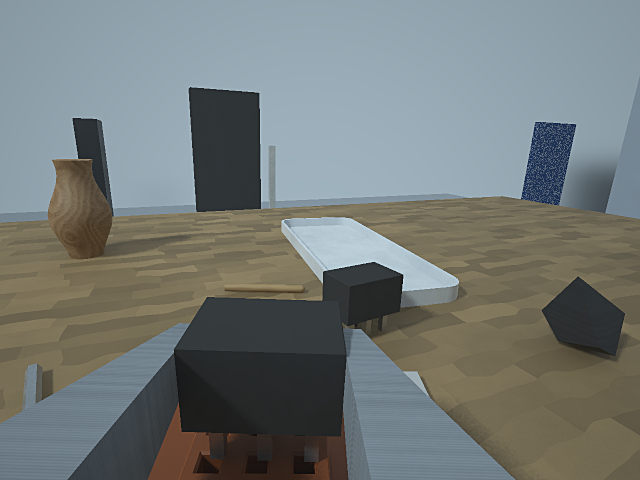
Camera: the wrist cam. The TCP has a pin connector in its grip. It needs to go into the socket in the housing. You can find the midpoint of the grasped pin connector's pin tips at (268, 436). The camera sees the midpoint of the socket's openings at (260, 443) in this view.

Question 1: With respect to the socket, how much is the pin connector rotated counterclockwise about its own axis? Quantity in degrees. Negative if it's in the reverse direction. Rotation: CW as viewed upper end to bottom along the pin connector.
-1
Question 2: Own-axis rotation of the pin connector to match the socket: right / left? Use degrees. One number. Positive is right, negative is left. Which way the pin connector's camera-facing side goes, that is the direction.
1
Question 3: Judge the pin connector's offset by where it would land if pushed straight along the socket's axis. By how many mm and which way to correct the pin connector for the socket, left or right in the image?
2 mm left
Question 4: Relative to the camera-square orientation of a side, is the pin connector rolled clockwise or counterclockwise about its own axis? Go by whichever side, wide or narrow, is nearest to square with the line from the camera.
clockwise
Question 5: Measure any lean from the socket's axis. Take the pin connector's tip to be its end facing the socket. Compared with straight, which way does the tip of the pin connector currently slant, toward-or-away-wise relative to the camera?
Away from the camera
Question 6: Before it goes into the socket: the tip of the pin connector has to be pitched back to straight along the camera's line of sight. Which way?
Toward the lens
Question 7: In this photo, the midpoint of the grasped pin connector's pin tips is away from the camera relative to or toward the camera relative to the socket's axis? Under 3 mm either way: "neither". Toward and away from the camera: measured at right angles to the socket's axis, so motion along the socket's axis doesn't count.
neither
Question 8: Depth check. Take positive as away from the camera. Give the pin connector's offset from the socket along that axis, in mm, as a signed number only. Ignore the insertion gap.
+2
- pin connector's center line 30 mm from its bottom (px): (267, 341)
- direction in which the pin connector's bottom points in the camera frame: [-0.03, 0.95, 0.31]
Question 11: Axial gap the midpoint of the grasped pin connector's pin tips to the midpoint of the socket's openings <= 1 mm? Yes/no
yes
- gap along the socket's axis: 1 mm
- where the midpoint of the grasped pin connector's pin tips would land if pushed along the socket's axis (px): (268, 437)
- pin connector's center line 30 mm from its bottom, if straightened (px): (266, 339)
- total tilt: 2°
